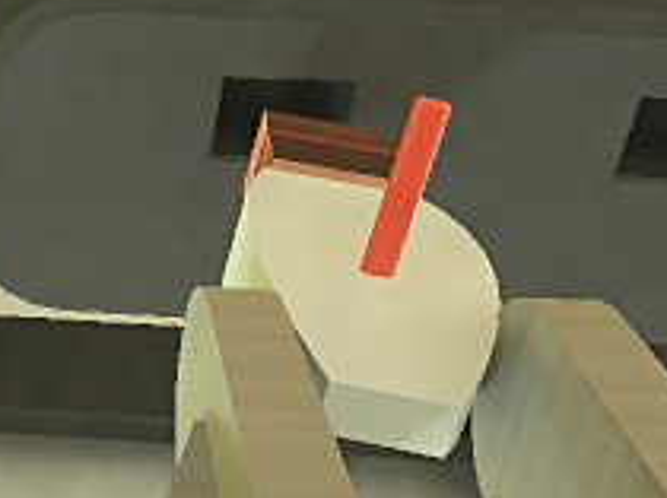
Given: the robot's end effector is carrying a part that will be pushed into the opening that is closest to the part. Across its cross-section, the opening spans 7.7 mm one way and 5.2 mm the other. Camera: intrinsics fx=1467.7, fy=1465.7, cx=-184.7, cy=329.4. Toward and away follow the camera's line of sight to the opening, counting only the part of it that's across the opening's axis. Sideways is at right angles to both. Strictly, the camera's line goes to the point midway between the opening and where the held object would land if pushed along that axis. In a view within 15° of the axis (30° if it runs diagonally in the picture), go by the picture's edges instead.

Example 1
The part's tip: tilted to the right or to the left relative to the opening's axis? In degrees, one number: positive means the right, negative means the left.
3
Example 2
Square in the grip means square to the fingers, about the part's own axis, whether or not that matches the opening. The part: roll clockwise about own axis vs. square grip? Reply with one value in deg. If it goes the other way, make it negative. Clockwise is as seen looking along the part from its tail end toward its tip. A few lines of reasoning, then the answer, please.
Across its tip, its midline runs from (253, 146) to (379, 170)
Square in the fingers, that would run from (251, 154) to (381, 162)
So it's rolled about 8° clockwise
Final answer: 8
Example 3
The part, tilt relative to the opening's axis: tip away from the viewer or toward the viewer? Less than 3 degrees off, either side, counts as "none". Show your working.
If it were straight, the part would be seen about 29° from end-on
It's seen about 21° from end-on
Its tail end leans 29 - 21 = 8° toward the viewer, so its tip points away from the viewer
Final answer: away
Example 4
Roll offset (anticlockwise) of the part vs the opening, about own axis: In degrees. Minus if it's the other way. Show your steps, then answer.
Across its tip, its midline runs from (253, 146) to (379, 170)
Matched to the opening, that would run from (251, 152) to (381, 164)
So it's rolled about 5° clockwise
Final answer: -5
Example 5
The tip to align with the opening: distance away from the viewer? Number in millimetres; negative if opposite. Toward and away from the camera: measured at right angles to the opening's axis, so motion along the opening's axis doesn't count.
-1.5
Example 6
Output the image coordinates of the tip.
(316, 158)
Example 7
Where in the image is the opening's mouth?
(282, 121)
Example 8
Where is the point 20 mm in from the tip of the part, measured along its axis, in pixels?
(355, 304)
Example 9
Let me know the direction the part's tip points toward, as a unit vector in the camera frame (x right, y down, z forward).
[0.20, -0.45, 0.87]
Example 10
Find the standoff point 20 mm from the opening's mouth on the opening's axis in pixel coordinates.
(353, 296)
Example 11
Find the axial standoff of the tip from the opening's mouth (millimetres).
3.2
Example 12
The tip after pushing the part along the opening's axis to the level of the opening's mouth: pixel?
(306, 135)
